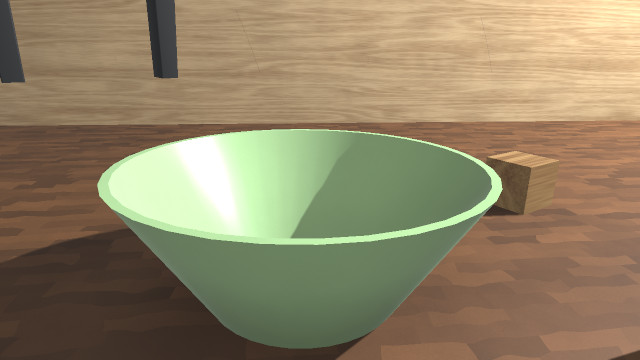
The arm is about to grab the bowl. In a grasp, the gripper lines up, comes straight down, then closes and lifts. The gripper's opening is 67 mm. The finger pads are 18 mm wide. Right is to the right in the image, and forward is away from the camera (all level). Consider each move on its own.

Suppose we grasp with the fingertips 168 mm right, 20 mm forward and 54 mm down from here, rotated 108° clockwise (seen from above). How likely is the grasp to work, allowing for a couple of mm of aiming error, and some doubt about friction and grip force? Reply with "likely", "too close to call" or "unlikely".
unlikely

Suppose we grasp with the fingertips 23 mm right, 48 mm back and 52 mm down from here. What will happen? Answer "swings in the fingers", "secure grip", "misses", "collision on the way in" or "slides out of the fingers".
collision on the way in

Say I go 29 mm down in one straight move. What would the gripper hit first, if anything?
Nothing

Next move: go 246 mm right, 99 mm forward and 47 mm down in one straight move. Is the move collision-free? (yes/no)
yes
